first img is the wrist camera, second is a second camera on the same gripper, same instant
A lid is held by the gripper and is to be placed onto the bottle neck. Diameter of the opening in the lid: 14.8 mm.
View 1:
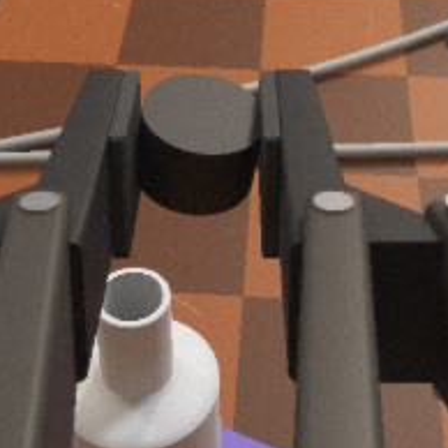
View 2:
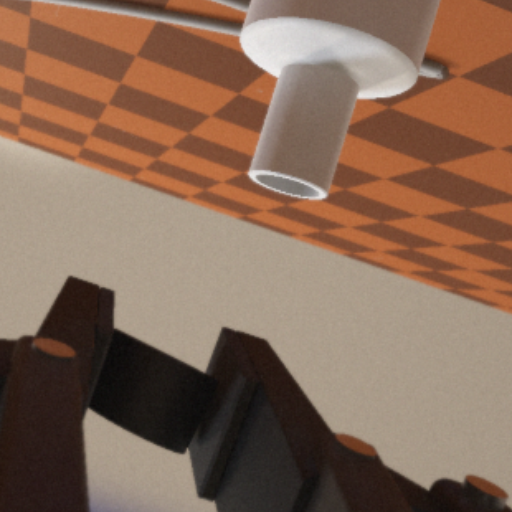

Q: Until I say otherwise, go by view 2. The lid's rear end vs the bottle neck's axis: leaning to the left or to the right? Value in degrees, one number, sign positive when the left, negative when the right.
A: 9
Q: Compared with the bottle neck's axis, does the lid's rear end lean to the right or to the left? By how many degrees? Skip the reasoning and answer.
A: Left, 9°
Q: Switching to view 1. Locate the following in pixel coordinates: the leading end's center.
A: [193, 173]
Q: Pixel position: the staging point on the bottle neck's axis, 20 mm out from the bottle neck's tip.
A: [125, 211]
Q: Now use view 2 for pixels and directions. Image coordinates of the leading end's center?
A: [166, 353]
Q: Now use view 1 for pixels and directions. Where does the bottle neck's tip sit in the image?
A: [131, 296]
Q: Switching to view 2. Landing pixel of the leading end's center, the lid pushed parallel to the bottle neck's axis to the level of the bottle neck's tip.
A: [227, 159]
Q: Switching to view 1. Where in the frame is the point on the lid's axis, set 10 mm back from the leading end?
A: [201, 123]
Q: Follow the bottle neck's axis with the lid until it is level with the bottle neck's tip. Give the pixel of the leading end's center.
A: [197, 315]
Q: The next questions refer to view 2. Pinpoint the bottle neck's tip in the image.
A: [287, 185]
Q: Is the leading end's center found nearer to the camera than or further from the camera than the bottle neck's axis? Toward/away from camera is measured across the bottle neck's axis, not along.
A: Nearer
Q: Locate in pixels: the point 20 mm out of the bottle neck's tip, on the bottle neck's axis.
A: [251, 301]
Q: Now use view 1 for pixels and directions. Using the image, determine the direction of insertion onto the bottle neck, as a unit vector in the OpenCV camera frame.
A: [0.00, 0.83, 0.56]
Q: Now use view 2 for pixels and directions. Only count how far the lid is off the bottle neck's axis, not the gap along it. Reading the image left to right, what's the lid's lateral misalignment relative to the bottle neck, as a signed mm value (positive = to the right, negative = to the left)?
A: -10 mm
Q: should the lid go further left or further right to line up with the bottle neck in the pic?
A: further right
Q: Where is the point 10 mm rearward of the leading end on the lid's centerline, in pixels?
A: [137, 412]
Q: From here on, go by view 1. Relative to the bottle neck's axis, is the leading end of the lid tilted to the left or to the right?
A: Left
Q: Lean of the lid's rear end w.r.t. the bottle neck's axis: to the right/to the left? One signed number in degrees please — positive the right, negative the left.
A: 9
